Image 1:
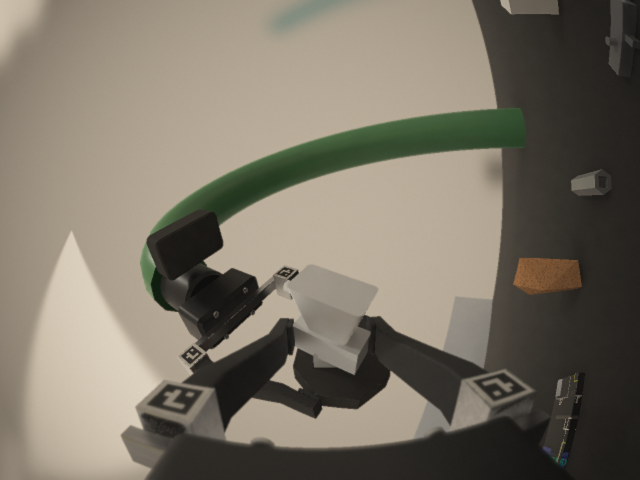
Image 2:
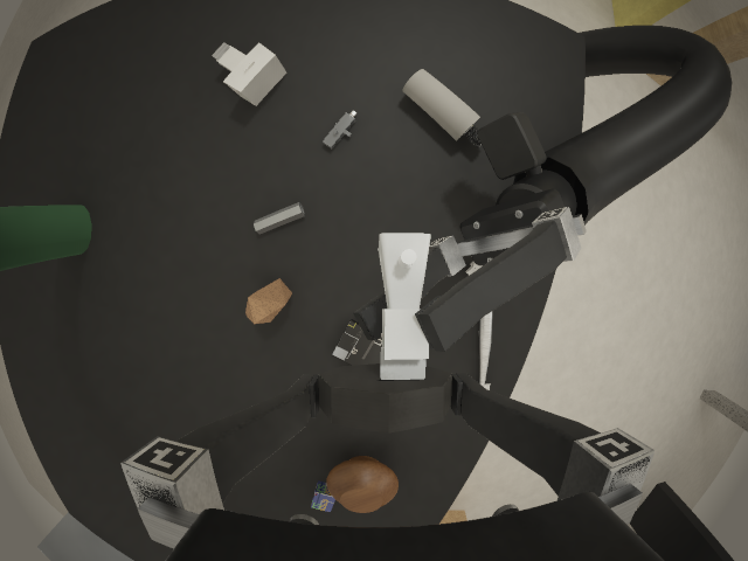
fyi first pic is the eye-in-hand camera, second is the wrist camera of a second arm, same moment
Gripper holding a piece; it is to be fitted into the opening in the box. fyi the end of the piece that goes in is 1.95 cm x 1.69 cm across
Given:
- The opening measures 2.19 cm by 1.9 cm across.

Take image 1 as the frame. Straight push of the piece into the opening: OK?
Yes. It's lined up and straight, so slide it straight in.
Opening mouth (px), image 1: [330, 359]
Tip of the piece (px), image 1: [330, 360]
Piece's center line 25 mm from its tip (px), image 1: [331, 336]
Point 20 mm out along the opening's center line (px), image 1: [331, 341]
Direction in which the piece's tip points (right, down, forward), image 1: [0.01, 0.85, 0.52]
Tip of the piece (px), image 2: [402, 376]
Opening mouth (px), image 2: [400, 377]
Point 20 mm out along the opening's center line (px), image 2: [401, 333]
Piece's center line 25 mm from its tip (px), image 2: [402, 322]
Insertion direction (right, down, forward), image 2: [0.00, 1.00, -0.09]
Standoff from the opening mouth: 0.2 mm
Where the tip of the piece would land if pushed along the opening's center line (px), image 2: [402, 377]
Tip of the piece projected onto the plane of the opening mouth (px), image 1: [330, 360]
